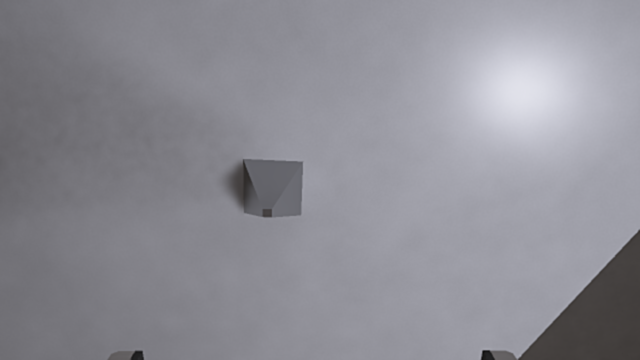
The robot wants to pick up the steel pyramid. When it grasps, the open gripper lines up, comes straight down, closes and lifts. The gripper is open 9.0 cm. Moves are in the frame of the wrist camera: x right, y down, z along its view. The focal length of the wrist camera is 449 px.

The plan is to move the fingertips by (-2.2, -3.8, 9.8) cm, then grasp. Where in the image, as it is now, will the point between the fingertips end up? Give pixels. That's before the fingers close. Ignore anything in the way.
(271, 199)

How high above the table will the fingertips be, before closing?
1.8 cm

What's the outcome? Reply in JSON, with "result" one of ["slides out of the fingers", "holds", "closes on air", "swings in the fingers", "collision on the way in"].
{"result": "holds"}
